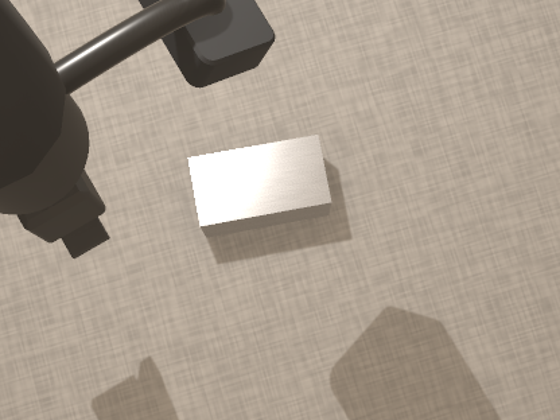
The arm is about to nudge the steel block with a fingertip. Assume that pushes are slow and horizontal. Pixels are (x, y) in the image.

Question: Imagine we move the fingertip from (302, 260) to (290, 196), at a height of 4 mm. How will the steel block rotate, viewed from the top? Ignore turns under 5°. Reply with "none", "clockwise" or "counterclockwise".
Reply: counterclockwise
